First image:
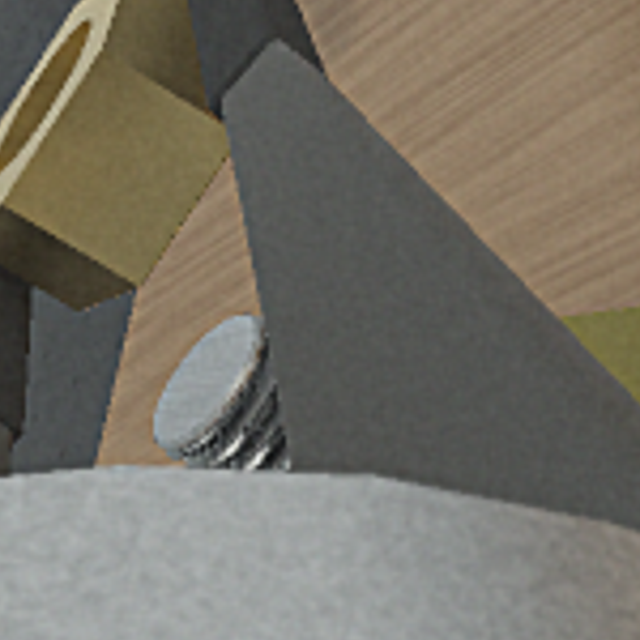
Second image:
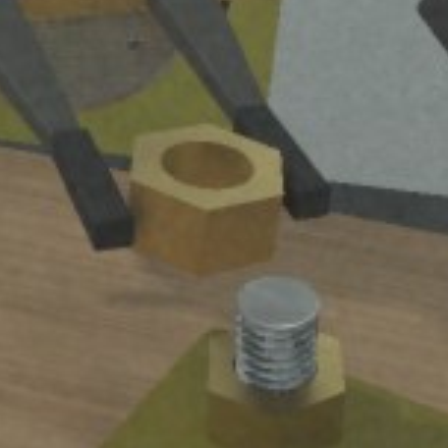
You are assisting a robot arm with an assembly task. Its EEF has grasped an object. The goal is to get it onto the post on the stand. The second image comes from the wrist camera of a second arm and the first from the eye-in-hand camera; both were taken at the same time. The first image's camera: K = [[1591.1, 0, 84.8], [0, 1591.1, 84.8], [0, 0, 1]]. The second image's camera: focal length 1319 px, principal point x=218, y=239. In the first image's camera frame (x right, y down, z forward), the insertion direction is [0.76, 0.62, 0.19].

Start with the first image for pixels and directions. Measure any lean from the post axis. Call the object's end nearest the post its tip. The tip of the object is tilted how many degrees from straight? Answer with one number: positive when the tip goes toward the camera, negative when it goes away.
+2°
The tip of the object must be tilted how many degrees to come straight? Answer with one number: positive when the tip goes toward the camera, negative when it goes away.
-2°
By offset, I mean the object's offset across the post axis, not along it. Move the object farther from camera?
Yes
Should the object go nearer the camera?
No
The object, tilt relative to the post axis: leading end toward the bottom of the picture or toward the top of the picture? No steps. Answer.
Up
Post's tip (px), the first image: x=202, y=377
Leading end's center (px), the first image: x=169, y=176
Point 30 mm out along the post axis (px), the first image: x=8, y=225
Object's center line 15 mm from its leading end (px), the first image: x=56, y=106
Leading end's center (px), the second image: x=199, y=231
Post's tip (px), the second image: x=278, y=300
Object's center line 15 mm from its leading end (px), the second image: x=206, y=172
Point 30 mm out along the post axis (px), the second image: x=282, y=192
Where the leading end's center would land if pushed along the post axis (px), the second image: x=199, y=305
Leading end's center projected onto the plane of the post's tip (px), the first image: x=309, y=289
